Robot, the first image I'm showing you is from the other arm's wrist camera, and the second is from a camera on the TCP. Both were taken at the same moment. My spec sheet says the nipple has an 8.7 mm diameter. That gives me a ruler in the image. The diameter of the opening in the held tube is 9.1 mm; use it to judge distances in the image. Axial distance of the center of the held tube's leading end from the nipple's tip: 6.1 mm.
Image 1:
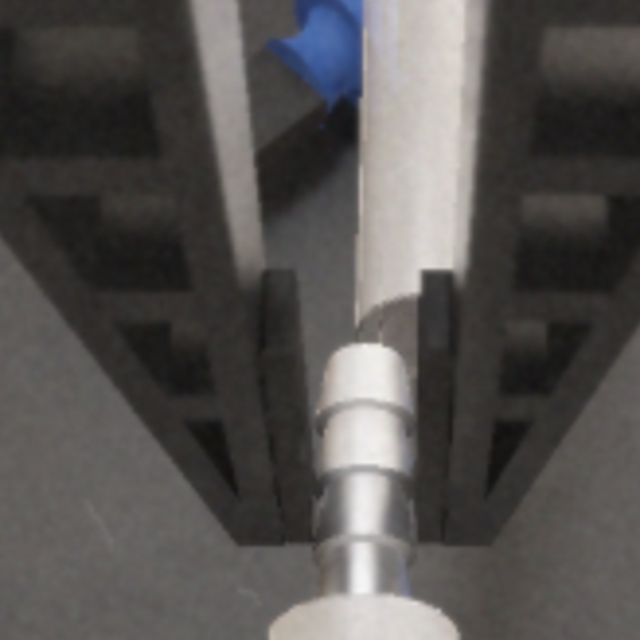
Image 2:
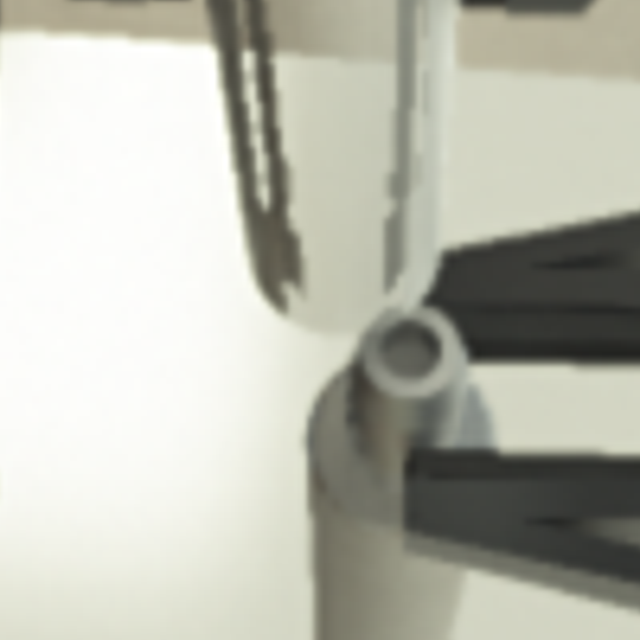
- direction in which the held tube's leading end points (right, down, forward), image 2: [0.02, 0.35, 0.93]
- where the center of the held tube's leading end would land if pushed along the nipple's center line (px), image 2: [342, 272]
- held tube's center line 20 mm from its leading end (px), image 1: [428, 165]
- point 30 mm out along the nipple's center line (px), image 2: [425, 203]
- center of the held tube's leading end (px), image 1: [427, 339]
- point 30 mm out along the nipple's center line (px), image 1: [368, 93]
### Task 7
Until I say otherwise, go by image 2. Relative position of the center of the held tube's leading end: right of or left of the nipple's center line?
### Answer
left
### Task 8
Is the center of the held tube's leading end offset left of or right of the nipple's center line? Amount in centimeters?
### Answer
0.50 cm left
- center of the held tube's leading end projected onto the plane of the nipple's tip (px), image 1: [428, 397]
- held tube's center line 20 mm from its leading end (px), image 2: [337, 131]
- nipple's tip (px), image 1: [365, 366]
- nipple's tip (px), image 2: [410, 350]
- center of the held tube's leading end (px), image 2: [342, 244]
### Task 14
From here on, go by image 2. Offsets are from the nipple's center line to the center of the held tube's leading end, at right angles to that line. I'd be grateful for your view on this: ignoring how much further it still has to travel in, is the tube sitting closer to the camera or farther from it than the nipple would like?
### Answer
farther
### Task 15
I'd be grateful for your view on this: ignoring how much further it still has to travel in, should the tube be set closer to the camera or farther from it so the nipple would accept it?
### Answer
closer
